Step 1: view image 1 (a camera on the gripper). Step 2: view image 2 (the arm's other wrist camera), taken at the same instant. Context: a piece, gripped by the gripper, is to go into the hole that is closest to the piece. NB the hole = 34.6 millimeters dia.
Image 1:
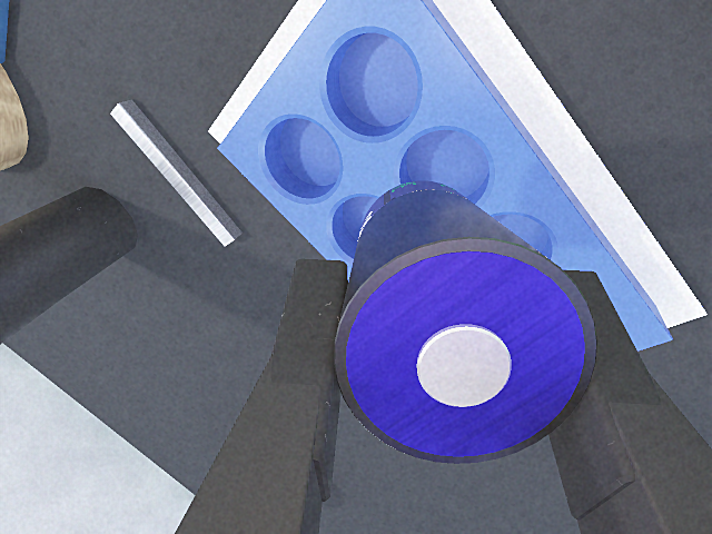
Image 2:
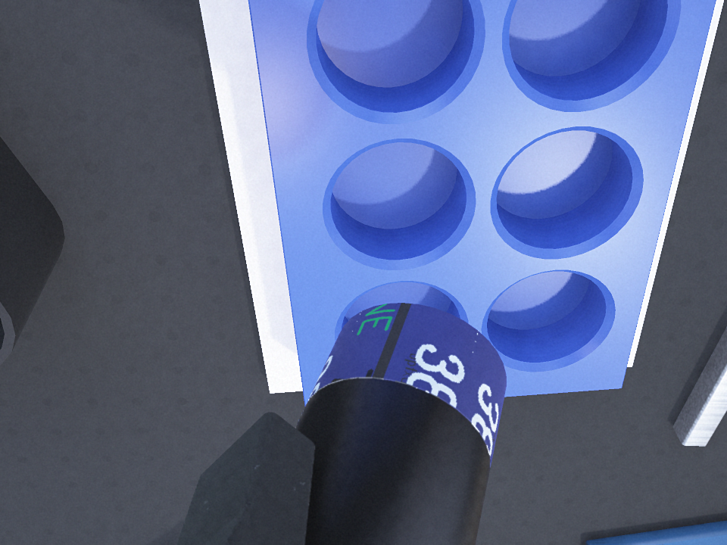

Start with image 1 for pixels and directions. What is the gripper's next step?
Tilt the piece's back end 10 degrees to the left and 18 degrees away from the viewer, pivoting on its tip. Shift the piece 2.1 mm away from the viewer. Then slide it straight in.
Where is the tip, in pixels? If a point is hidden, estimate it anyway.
(419, 242)
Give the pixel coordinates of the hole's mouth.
(442, 177)
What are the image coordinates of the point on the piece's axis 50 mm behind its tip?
(448, 324)
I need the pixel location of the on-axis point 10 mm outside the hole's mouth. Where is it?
(439, 187)
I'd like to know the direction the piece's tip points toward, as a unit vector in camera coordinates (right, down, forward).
[0.06, -0.33, 0.94]
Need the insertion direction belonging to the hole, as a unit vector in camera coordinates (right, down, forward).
[0.29, -0.55, 0.79]
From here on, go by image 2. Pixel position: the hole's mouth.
(399, 208)
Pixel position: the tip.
(419, 368)
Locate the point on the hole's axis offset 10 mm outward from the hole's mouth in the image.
(403, 230)
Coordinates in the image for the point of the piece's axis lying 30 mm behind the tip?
(374, 502)
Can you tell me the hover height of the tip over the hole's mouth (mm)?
55.3 mm
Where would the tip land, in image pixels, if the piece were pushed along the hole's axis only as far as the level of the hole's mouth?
(393, 213)
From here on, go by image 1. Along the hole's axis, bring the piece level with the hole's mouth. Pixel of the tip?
(443, 172)
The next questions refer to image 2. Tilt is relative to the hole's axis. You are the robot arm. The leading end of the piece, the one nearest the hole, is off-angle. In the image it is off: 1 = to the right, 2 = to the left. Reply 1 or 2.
1
